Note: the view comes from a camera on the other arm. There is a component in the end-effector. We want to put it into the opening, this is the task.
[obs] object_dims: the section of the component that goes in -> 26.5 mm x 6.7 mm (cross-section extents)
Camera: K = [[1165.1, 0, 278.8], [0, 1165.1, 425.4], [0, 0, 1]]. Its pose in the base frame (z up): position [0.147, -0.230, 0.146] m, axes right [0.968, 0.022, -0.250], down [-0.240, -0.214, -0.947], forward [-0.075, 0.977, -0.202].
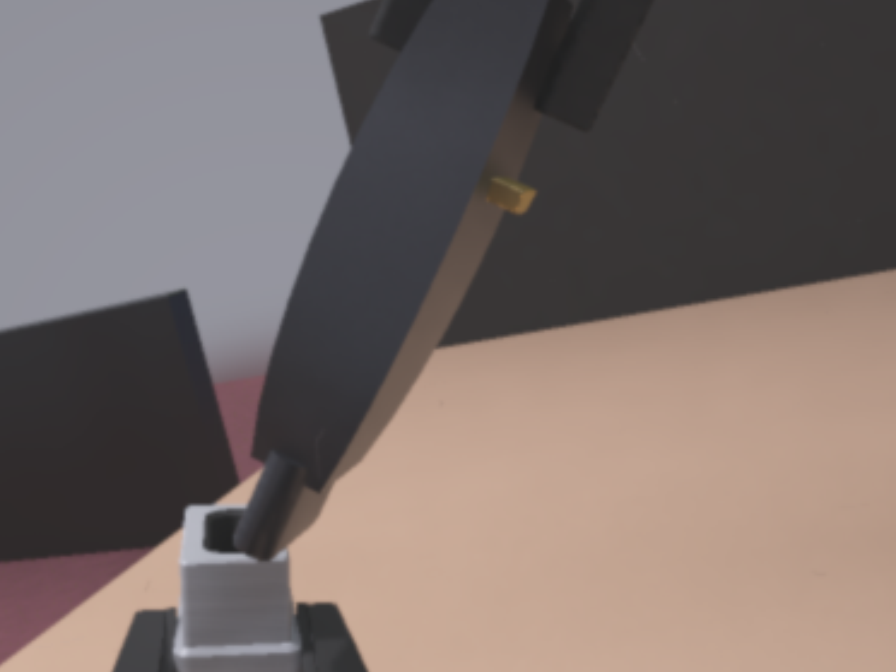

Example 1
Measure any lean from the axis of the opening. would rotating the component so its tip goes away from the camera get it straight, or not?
no

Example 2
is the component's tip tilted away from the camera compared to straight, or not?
yes

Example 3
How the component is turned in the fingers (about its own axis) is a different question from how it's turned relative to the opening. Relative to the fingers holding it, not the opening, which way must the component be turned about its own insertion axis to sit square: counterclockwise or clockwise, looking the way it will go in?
Counterclockwise

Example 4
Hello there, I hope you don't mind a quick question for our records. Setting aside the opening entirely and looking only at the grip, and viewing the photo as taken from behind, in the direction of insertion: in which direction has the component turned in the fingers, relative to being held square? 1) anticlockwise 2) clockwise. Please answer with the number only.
2

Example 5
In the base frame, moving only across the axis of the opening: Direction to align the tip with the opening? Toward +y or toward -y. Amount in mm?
+y, 19.2 mm

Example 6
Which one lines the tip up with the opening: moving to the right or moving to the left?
left

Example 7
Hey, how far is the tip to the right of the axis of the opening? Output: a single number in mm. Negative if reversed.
6.8

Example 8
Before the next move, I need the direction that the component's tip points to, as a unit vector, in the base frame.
[-0.60, 0.12, -0.79]

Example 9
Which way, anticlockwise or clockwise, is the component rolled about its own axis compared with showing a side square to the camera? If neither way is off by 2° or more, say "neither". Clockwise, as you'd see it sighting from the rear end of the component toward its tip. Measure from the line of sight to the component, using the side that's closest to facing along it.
clockwise

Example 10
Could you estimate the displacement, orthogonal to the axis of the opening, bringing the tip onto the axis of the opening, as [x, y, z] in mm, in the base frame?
[-7.8, 19.2, 0.9]

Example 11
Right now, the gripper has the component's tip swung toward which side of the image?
Left

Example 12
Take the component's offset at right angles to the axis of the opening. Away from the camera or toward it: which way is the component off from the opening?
toward

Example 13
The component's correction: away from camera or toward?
Away from the camera.

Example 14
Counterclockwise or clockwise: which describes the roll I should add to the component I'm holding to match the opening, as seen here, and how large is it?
Counterclockwise, 22.5°.
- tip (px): [276, 531]
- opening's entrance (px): [233, 529]
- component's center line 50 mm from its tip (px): [411, 229]
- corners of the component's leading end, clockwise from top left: [227, 544], [285, 501], [319, 519], [265, 565]
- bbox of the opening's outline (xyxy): [208, 509, 259, 552]
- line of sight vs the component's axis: 66.4°
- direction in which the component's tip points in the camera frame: [-0.38, 0.87, 0.32]
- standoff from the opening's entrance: 4.7 mm
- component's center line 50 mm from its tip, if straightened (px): [266, 198]
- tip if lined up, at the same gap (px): [232, 502]
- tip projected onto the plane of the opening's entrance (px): [276, 560]
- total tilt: 25.9°
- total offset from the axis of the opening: 20.8 mm
